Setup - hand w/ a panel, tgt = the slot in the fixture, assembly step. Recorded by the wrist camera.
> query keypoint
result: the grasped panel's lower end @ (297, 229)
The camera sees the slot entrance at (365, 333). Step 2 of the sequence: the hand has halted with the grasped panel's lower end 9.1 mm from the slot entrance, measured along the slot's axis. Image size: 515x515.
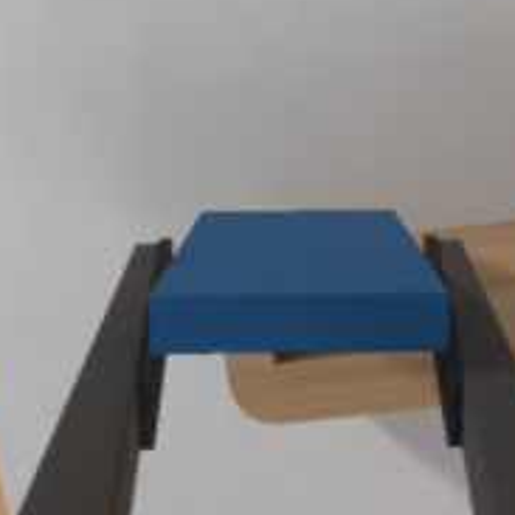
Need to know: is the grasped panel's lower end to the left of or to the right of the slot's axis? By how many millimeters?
Left, 10.1 mm
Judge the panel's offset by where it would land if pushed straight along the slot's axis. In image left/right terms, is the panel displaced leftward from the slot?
Yes
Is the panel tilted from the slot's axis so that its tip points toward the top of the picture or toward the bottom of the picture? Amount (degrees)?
Down, 1 degree
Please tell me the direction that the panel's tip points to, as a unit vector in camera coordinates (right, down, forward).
[0.01, 0.04, 1.00]
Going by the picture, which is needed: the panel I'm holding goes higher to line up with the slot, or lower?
lower
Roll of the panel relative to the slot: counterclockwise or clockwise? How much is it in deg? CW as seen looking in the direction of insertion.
Clockwise, 7 degrees
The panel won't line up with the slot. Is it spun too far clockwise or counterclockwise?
It's spun 7° too far clockwise.
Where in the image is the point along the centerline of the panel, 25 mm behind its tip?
(298, 247)
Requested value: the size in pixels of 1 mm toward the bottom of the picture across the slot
5.9
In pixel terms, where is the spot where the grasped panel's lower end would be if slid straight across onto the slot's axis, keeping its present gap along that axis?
(358, 344)
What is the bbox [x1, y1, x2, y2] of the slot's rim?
[268, 301, 463, 364]
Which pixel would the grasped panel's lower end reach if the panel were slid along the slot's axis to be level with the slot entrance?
(306, 222)
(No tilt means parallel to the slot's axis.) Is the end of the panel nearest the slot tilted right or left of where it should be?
left
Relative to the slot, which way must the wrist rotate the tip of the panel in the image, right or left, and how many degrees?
Right, 9 degrees
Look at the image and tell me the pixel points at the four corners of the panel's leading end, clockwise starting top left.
(201, 211), (393, 209), (394, 247), (202, 249)
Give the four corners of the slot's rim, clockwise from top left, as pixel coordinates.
(268, 323), (457, 301), (463, 343), (274, 364)
